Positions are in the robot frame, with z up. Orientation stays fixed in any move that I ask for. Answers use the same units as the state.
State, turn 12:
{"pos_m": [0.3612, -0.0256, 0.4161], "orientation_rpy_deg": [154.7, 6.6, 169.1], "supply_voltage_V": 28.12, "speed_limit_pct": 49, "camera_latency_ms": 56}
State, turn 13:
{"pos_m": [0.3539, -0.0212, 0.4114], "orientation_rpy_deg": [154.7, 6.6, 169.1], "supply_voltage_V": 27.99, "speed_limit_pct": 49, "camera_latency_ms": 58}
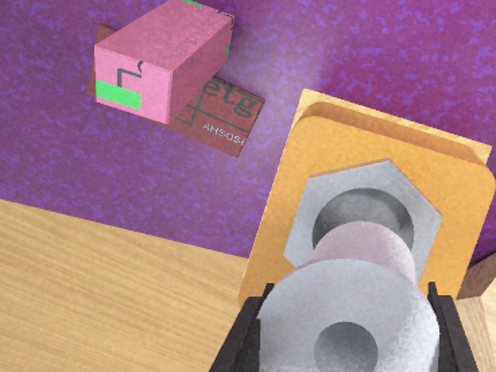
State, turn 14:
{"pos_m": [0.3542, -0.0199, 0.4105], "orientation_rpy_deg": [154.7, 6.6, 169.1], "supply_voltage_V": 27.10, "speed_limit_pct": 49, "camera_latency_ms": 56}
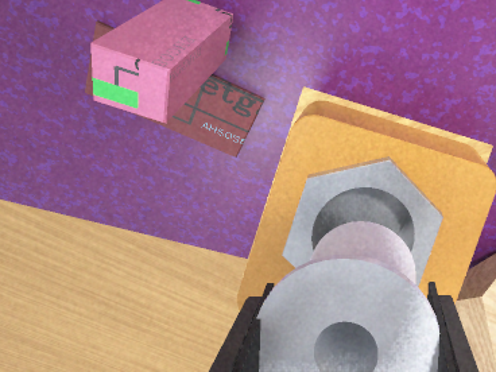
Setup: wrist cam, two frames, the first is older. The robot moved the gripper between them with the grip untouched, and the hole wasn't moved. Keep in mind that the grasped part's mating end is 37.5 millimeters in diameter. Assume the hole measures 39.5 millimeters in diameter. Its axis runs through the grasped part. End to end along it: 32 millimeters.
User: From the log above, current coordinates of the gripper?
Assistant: [0.3542, -0.0199, 0.4105]
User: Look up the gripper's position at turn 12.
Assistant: [0.3612, -0.0256, 0.4161]
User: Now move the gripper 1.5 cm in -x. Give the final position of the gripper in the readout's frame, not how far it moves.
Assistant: [0.3392, -0.0199, 0.4105]
